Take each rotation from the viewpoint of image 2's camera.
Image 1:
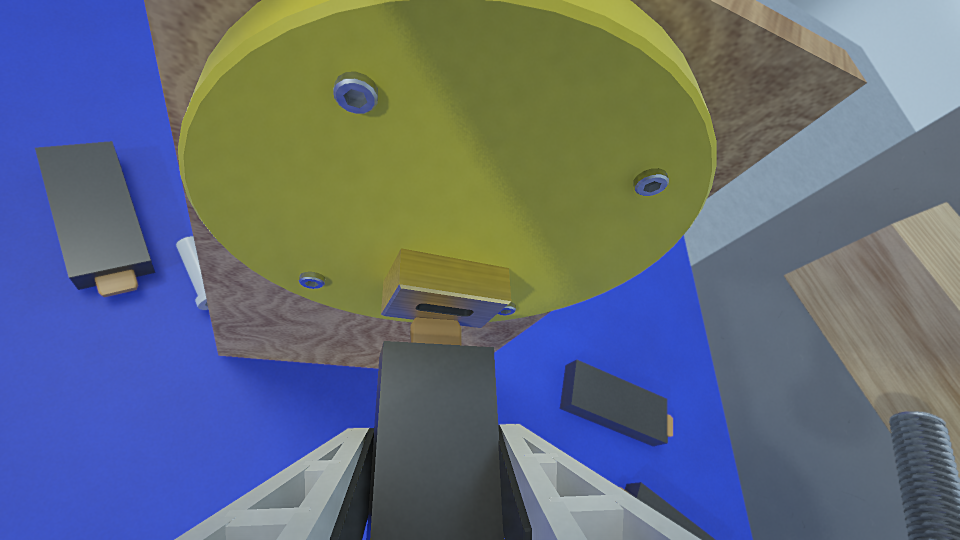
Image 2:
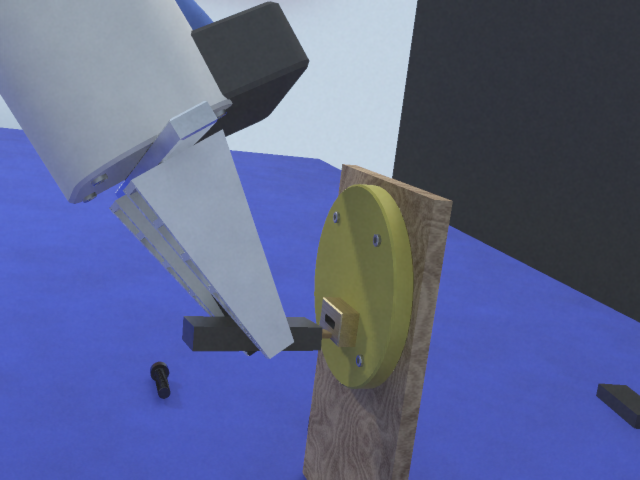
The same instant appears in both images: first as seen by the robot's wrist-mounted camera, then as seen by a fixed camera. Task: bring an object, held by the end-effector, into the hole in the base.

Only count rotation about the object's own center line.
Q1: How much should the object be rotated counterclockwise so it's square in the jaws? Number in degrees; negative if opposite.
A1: 11
